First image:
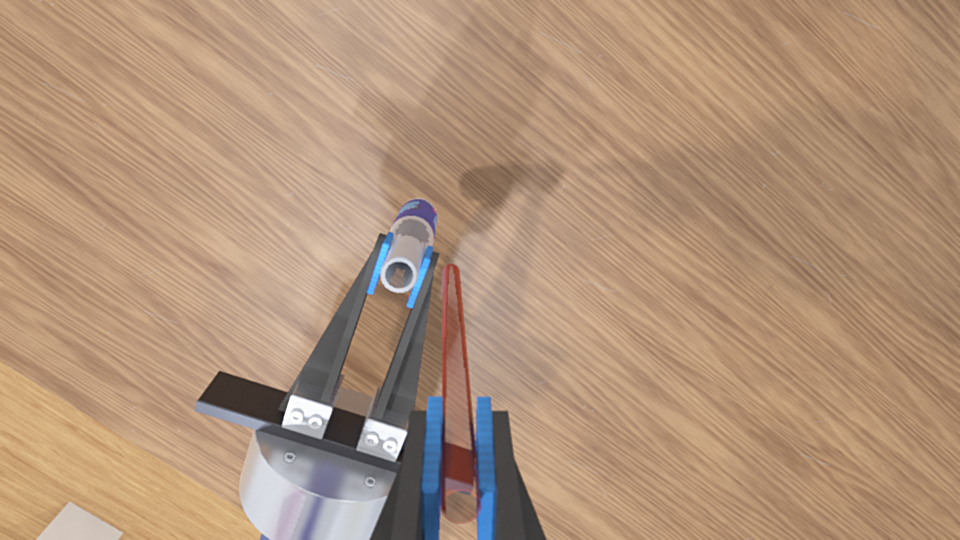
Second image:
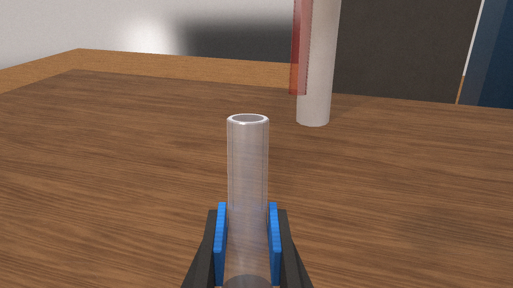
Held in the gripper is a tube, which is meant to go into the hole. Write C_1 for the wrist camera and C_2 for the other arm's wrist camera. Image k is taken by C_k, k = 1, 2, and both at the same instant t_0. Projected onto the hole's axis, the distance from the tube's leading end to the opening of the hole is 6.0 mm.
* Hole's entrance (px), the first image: [399, 275]
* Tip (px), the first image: [451, 272]
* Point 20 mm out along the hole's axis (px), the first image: [393, 291]
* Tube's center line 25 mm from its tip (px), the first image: [452, 294]
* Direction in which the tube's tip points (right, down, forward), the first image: [-0.06, -0.24, 0.97]
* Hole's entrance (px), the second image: [247, 117]
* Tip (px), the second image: [297, 93]
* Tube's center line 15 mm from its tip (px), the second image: [300, 44]
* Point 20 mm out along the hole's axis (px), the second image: [248, 48]
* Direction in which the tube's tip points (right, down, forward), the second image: [-0.03, 0.96, 0.29]
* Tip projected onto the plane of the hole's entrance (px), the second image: [296, 112]
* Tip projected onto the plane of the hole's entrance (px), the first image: [451, 267]
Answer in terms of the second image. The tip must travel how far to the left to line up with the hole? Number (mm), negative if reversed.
15.0
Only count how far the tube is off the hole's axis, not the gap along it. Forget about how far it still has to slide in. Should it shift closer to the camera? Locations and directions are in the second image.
Yes
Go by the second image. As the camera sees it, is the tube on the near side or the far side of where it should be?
the far side
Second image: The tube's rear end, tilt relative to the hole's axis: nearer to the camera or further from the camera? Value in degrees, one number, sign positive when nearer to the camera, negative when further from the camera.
0
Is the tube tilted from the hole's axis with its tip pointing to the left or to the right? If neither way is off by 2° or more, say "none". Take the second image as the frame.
none
